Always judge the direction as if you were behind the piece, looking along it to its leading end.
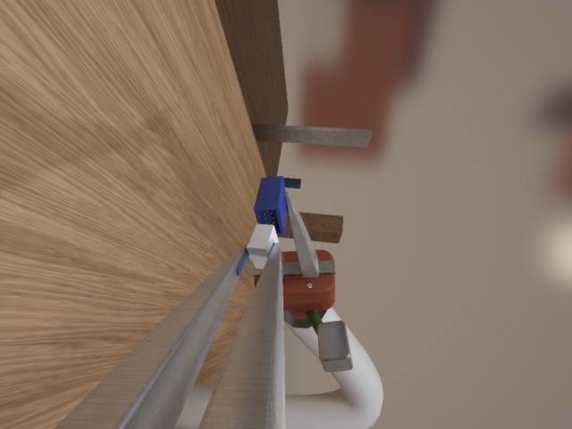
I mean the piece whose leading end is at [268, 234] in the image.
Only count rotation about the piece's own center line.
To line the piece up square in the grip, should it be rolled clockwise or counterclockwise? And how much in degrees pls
1° clockwise
